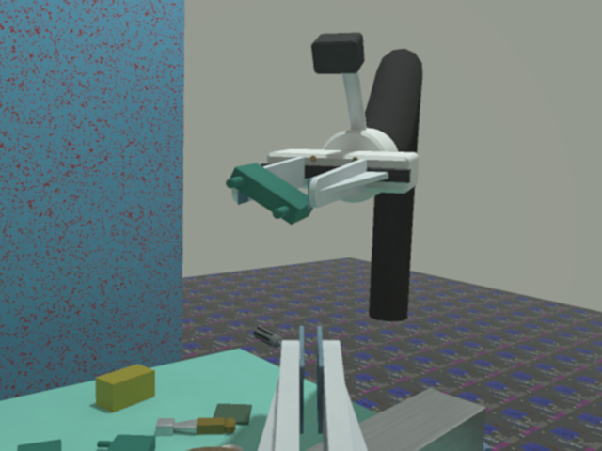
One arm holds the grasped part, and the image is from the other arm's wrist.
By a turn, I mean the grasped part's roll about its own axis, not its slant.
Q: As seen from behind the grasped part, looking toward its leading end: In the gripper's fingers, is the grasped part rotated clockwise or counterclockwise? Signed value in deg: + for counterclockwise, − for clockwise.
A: 29
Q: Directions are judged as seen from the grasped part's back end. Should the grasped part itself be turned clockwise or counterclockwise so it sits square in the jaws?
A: Clockwise
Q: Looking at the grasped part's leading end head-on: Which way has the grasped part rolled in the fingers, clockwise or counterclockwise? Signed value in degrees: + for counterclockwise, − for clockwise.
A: -29
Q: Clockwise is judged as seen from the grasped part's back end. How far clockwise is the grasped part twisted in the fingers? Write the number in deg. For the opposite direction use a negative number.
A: -29
